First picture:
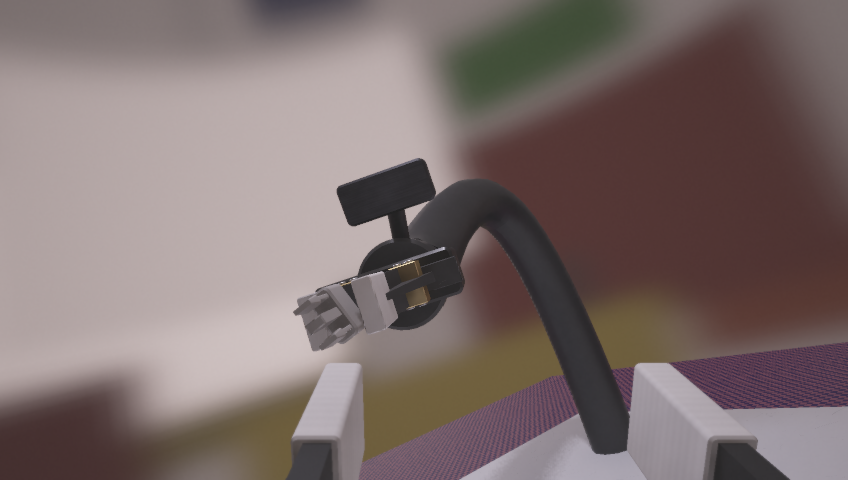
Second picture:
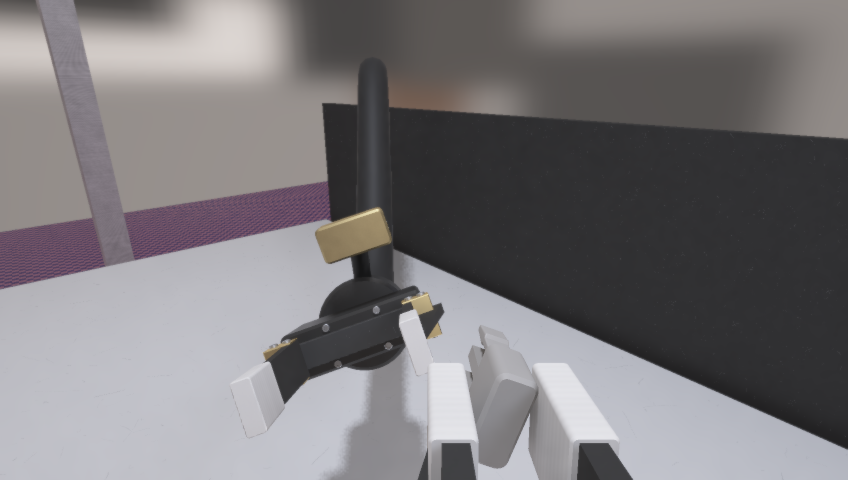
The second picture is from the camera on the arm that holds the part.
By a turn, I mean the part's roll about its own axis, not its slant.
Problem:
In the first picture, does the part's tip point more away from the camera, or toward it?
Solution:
toward
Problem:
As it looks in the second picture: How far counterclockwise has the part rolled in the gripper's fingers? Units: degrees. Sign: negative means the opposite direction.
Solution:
-20
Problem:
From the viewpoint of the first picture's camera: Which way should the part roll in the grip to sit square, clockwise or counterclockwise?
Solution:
clockwise
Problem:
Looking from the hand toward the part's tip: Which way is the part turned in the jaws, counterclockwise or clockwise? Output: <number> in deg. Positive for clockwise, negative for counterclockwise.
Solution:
20
